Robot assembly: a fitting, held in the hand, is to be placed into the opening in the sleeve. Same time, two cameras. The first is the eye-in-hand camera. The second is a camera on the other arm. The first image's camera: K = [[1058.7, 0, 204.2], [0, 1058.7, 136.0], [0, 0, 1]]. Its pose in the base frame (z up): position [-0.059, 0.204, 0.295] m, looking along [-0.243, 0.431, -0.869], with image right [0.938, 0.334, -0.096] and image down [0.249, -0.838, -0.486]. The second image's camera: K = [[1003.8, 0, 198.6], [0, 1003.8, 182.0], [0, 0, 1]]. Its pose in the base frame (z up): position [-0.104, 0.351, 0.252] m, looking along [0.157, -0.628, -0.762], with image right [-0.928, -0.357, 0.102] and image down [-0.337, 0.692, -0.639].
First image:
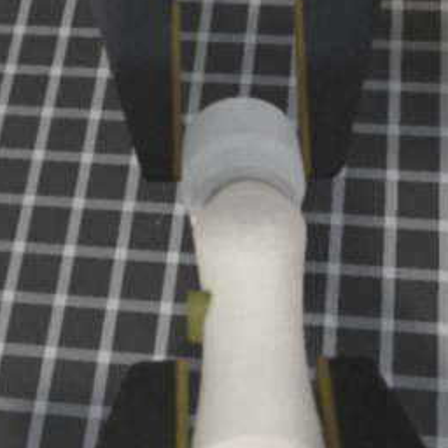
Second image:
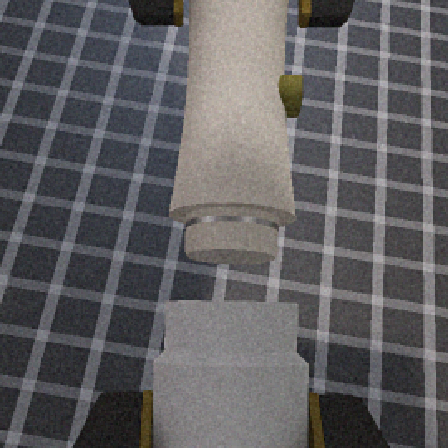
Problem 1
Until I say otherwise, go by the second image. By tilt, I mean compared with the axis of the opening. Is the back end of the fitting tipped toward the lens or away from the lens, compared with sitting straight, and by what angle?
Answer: Away from the lens, 6°
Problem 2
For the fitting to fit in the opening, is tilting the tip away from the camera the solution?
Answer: Yes
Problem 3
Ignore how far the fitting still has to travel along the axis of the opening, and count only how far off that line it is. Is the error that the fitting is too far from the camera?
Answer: No
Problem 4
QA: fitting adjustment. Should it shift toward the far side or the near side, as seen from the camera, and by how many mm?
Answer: Far side, 4.4 mm
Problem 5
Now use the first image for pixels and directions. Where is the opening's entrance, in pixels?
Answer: [245, 213]
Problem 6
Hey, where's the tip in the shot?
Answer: [249, 211]
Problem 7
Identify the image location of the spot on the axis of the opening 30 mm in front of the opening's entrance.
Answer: [254, 327]
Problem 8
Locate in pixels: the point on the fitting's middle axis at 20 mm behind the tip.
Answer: [252, 298]
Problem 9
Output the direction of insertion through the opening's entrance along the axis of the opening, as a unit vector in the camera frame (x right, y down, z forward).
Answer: [-0.01, -0.48, 0.88]
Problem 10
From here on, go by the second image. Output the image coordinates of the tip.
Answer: [231, 257]
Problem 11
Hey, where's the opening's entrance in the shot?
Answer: [231, 302]
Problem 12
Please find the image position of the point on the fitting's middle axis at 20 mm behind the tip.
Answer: [235, 118]
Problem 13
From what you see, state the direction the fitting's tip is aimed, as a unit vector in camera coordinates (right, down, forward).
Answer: [-0.04, 0.97, -0.24]
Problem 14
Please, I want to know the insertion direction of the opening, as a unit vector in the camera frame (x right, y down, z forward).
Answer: [-0.02, 0.99, -0.14]
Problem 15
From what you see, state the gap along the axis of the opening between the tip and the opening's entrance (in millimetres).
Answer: 6.1
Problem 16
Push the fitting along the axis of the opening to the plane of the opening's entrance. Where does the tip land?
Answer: [230, 301]
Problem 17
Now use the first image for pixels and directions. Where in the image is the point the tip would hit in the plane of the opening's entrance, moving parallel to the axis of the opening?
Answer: [247, 191]
